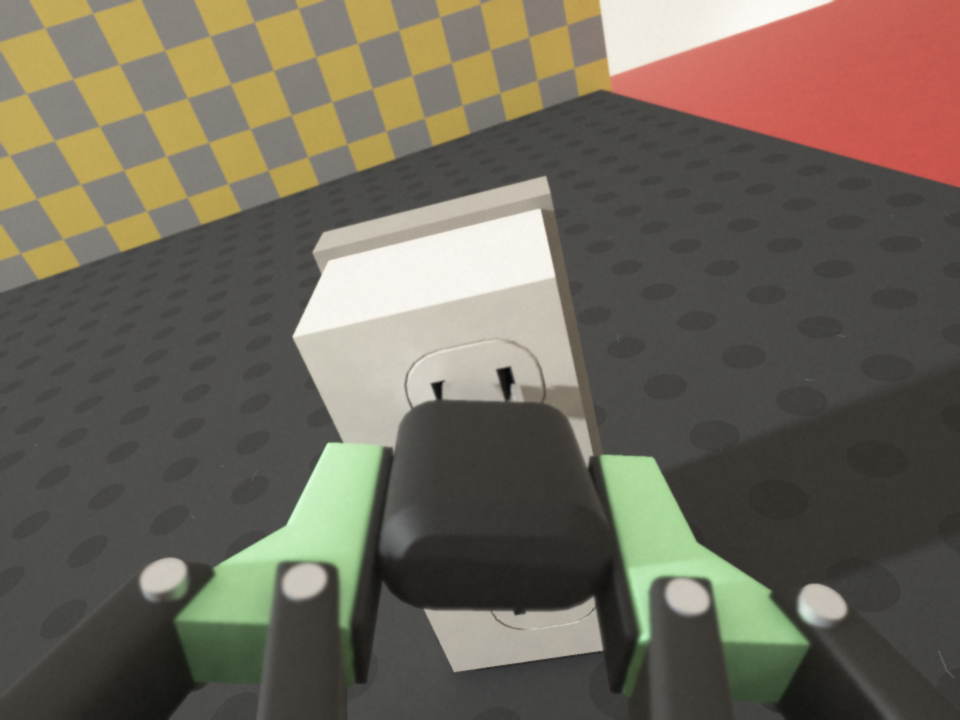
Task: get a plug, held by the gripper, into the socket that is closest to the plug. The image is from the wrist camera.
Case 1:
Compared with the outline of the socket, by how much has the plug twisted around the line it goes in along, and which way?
Clockwise, 18°.
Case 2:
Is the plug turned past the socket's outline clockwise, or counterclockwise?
clockwise
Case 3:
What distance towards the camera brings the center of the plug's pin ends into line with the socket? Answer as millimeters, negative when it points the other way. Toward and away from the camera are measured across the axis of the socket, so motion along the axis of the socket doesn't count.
0.0
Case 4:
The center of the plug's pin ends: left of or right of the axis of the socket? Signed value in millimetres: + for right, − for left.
1.0
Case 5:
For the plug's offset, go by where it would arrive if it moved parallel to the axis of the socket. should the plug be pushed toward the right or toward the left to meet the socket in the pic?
toward the left
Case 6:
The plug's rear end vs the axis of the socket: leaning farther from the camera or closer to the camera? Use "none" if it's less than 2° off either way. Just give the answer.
closer
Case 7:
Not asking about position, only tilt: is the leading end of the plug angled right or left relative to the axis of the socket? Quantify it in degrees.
left, 2°
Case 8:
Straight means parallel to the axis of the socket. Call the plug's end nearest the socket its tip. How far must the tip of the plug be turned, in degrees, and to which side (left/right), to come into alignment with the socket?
2 degrees, right
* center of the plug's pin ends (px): x=480, y=397
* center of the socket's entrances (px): x=475, y=390
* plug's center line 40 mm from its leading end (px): x=493, y=528
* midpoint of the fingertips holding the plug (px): x=489, y=479
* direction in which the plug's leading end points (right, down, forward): [-0.04, -0.38, 0.93]
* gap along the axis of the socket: 2.2 mm
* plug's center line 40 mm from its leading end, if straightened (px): x=480, y=572
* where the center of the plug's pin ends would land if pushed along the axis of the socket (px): x=480, y=390
